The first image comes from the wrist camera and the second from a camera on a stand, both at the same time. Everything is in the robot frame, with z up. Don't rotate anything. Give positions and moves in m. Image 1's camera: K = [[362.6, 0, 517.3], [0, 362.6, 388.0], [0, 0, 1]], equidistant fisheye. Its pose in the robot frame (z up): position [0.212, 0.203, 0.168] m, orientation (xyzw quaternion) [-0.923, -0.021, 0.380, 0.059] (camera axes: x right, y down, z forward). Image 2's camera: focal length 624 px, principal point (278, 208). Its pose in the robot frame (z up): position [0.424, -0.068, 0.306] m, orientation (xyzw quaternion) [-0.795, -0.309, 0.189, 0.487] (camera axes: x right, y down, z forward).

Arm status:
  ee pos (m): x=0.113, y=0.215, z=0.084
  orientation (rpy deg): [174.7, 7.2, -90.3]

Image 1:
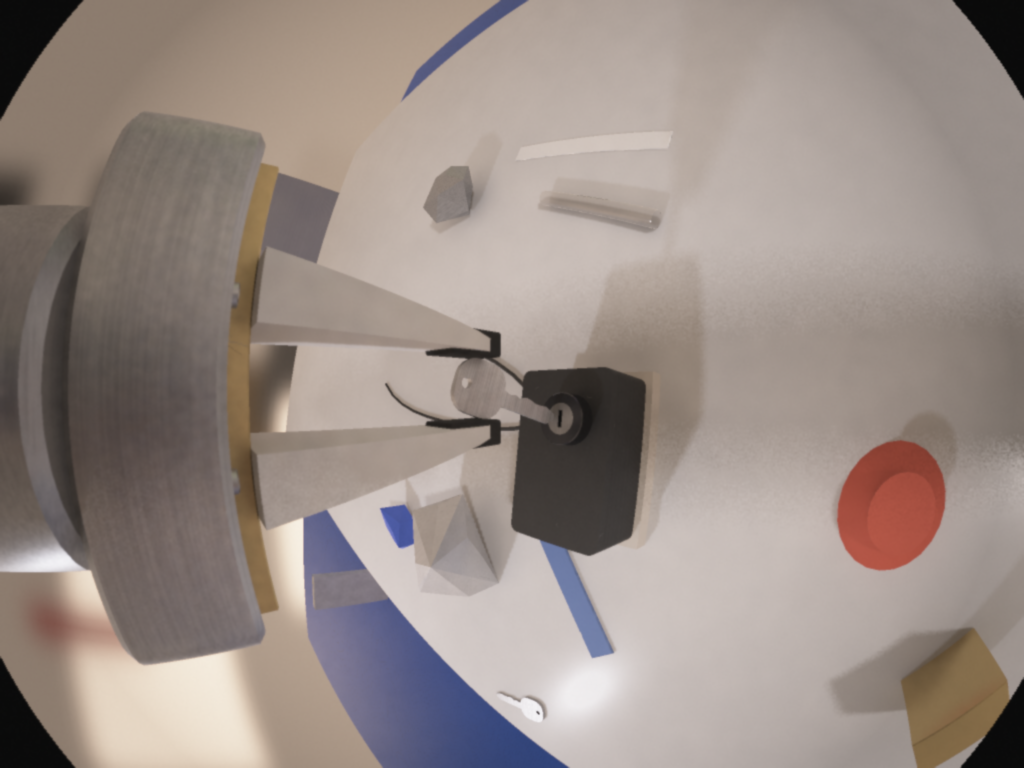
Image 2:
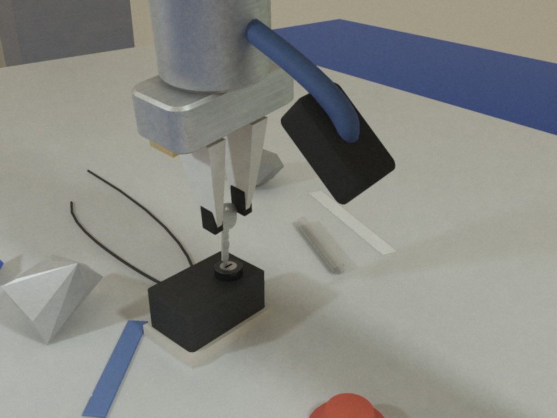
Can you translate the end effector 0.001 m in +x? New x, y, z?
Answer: x=0.114, y=0.215, z=0.084
